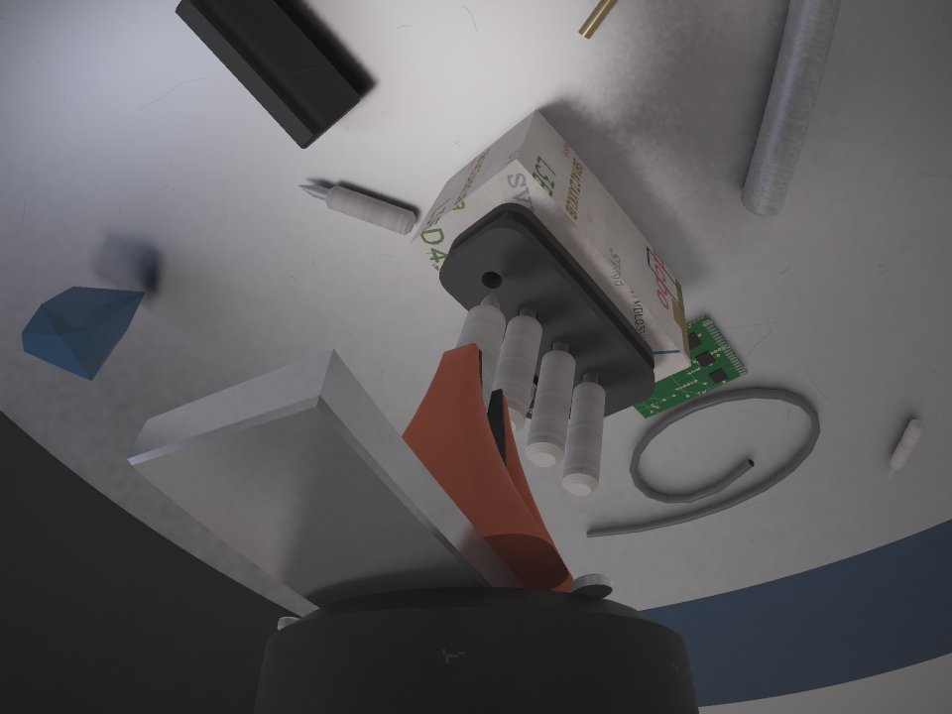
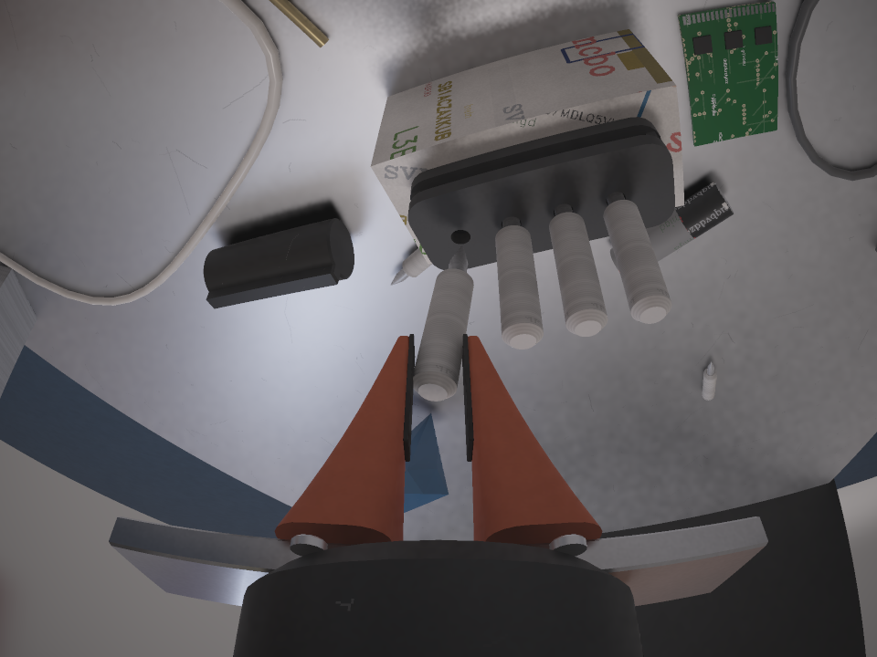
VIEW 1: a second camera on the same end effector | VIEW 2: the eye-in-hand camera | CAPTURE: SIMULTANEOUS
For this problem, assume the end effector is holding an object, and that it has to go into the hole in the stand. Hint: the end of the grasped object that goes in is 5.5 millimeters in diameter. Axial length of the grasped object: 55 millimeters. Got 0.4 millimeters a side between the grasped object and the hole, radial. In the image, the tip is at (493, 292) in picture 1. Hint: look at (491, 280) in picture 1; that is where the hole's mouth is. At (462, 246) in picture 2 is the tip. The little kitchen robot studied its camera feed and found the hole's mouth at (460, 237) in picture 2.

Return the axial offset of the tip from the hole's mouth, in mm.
6 mm
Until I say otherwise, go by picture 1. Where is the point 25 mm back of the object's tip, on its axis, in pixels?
(481, 338)
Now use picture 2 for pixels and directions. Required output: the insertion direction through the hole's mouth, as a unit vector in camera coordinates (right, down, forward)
[0.03, -0.80, 0.60]
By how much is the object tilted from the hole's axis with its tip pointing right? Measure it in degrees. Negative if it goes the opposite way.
7
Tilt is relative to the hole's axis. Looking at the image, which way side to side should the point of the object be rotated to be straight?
Left
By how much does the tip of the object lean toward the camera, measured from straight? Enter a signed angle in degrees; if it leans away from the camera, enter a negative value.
-7°
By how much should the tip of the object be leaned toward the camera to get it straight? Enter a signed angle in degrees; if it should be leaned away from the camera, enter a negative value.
7°
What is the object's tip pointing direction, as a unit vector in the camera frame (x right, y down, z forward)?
[0.16, -0.72, 0.67]
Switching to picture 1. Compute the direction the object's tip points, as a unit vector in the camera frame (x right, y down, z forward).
[0.16, -0.57, 0.81]
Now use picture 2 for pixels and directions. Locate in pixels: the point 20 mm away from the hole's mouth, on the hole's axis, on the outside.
(460, 283)
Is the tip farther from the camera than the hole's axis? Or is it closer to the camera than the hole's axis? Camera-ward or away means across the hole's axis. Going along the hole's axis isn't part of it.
closer
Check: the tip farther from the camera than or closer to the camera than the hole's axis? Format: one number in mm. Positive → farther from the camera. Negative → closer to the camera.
-2
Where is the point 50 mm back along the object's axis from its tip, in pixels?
(436, 375)
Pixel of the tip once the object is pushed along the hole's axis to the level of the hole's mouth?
(462, 232)
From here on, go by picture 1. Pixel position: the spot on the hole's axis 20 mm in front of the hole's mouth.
(478, 322)
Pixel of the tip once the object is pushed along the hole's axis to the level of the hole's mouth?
(497, 279)
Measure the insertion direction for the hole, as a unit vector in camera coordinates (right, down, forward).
[0.21, -0.68, 0.70]
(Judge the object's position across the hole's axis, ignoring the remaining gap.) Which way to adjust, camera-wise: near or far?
Far.
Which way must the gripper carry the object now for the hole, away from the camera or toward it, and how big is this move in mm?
Away from the camera, 1 mm.
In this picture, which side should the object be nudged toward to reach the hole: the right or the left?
It should be nudged toward the left.
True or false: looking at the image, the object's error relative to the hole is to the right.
True
